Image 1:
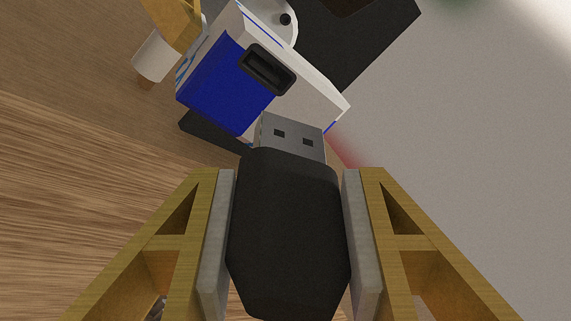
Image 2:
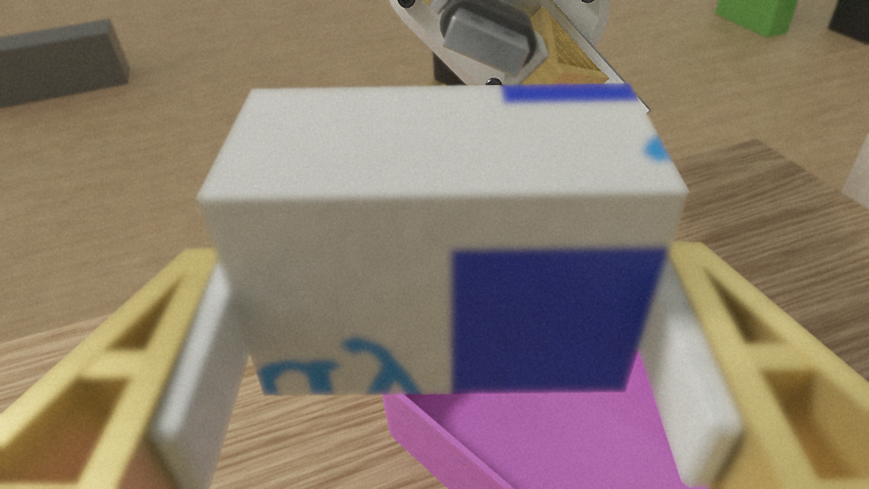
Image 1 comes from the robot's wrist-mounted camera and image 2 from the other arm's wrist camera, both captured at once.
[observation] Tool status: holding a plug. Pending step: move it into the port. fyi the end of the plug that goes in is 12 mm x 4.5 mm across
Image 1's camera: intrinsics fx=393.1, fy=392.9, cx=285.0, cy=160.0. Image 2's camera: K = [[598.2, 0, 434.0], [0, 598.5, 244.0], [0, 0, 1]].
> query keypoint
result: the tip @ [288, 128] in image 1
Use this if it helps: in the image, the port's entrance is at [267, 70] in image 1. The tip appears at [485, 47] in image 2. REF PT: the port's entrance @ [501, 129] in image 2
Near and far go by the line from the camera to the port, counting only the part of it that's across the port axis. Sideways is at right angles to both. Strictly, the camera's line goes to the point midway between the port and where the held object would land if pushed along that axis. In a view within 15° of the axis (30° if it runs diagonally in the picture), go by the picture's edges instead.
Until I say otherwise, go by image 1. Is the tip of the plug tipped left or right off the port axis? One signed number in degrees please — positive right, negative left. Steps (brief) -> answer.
Tip at [288, 128]
30 mm back along its center line: [289, 264]
If it were straight, that would be at [345, 244]
The difference has a component of 59.8 px left
At about 7.92 px/mm, that's 59.8 / 7.92 = 7.6 mm
Its tail end leans asin(7.6 / 30) = 15° that way, so its tip points right
So: 15
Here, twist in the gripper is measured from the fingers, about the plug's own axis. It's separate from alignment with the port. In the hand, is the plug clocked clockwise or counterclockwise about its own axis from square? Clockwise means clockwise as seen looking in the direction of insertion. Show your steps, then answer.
Across its tip, its midline runs from [258, 118] to [318, 138]
Square in the fingers, that would run from [256, 128] to [321, 128]
So it's rolled about 21° clockwise
So: clockwise
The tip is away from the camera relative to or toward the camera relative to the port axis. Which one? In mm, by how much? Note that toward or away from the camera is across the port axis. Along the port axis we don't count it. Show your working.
Image 1: tip at [288, 128], port at [267, 70]
Image 2: tip at [485, 47], port at [501, 129]
Let g be the gap along the axis, d the offset away from image 1's camera, and s the offset to the right in image 1
s ≈ -1.5 mm
In image 1 it looks 11.0 mm out along the axis: 0.4 g + 0.92 d + 0.02 s = 11.0
In image 2 it looks 11.9 mm out along the axis: 0.51 g - 0.18 d + 0.84 s = 11.9
Solving: g = 26.0 mm, d = 0.7 mm
So: 0.7 mm away
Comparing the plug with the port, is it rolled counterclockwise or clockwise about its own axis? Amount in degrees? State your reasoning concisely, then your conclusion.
Across its tip, its midline runs from [258, 118] to [318, 138]
Matched to the port, that would run from [264, 109] to [311, 146]
So it's rolled about 22° counterclockwise
So: 22° counterclockwise
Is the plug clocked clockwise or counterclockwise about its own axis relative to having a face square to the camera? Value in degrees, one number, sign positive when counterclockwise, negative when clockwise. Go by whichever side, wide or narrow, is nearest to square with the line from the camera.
-21
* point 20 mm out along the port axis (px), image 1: [287, 107]
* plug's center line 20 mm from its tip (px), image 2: [489, 28]
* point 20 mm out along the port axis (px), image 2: [488, 54]
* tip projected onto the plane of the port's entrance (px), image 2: [500, 142]
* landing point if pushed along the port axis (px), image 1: [263, 76]
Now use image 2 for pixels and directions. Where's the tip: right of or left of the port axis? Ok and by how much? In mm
0.3 mm left
